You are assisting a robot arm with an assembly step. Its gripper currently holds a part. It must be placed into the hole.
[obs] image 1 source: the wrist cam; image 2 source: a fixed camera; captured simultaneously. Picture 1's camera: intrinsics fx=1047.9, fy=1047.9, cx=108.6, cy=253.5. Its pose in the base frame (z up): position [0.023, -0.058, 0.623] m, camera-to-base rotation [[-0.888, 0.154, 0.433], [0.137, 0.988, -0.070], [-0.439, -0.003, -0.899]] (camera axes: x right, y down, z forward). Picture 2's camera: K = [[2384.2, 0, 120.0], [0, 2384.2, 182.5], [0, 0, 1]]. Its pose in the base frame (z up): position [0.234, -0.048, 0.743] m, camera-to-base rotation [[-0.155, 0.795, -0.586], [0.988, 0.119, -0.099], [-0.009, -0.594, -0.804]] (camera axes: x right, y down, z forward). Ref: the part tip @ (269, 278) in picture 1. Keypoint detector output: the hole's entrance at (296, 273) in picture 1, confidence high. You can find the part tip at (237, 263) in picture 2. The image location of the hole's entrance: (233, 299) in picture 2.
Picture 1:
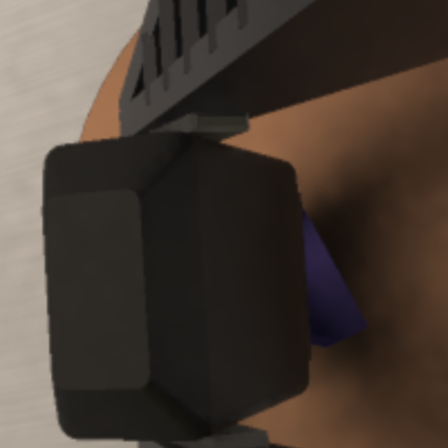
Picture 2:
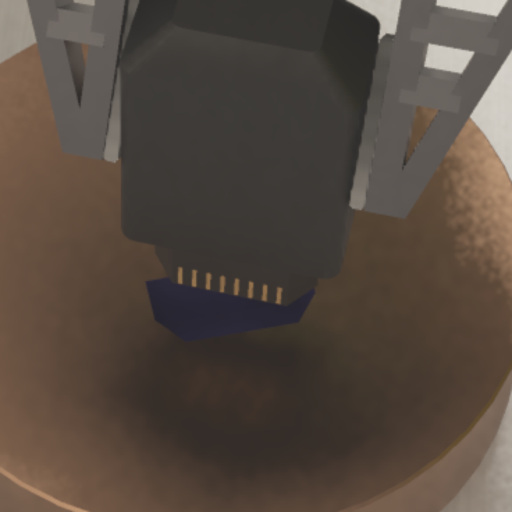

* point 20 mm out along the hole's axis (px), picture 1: (249, 275)
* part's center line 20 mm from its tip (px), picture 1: (214, 282)
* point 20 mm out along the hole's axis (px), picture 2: (238, 209)
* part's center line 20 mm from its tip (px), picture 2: (243, 169)
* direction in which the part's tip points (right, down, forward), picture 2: [0.00, 0.60, 0.80]
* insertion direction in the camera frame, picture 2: [0.01, 0.59, 0.80]
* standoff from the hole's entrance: 9.6 mm
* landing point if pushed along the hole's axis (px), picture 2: (235, 305)
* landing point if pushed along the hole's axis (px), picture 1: (290, 276)
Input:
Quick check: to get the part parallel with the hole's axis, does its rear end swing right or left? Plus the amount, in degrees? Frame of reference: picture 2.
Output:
0 degrees
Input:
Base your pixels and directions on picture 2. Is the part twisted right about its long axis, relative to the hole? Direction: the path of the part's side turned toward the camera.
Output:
no
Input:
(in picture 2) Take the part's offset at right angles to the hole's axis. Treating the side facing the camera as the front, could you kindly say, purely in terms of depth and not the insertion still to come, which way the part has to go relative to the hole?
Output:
Toward the back
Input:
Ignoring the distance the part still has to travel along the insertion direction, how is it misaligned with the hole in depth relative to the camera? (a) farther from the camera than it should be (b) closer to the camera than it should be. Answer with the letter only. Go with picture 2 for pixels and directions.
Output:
b
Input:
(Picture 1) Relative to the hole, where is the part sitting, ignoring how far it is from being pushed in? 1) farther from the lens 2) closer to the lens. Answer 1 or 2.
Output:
1
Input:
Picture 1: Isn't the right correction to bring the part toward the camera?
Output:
Yes
